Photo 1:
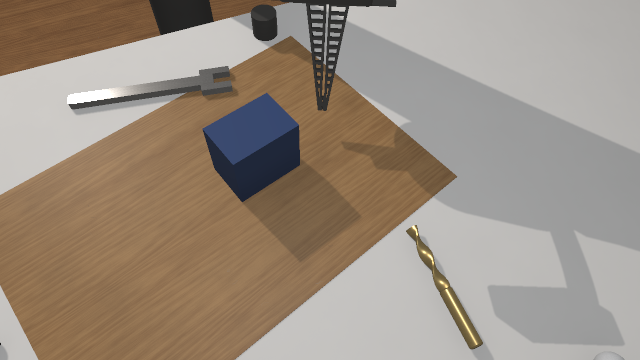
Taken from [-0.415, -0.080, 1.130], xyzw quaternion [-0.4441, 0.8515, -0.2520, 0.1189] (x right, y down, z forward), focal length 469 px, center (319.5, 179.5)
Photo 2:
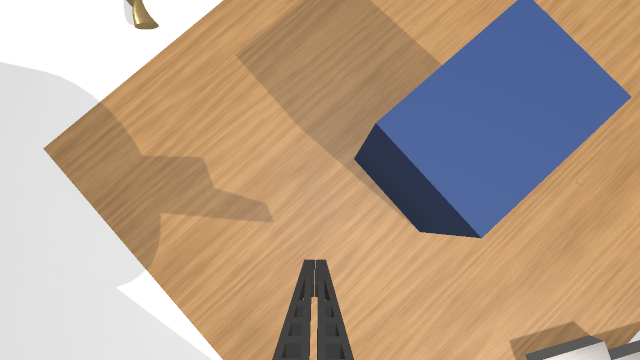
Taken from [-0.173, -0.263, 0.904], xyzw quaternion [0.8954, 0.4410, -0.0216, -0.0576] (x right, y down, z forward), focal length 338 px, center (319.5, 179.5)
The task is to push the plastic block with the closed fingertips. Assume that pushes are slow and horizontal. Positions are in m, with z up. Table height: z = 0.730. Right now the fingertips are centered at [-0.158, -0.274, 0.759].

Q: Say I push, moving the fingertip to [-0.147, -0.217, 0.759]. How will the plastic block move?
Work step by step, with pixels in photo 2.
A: The push goes from [315, 266] to [437, 204].
In photo 2, it goes mostly right.
The center of mass is at [462, 134].
The push's line passes below the center of mass.
Pushing right, below the center of mass, turns it counterclockwise.
Answer: It slides, and turns counterclockwise by about 10° (seen from above).

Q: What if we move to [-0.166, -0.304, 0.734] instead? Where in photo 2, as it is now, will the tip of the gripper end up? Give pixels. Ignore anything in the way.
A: [256, 284]

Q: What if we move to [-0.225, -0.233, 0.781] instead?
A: [295, 65]
